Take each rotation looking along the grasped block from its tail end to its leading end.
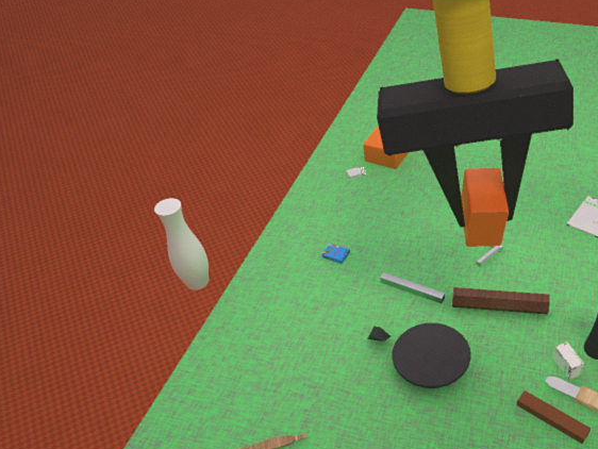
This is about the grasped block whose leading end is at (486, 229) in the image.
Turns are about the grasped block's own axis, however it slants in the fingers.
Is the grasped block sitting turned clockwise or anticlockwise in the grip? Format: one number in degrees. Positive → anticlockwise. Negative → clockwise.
10
